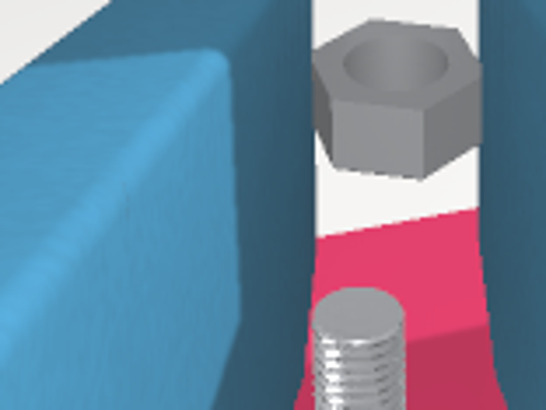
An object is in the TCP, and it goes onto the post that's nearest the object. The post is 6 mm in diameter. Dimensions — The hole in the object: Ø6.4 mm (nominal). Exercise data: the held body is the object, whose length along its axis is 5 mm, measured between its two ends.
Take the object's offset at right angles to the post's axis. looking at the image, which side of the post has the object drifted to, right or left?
right
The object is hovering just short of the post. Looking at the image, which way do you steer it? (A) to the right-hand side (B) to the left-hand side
B
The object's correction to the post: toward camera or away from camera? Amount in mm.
Toward camera, 2 mm.
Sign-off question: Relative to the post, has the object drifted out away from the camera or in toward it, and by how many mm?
Out away from the camera, 2 mm
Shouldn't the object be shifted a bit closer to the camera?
Yes
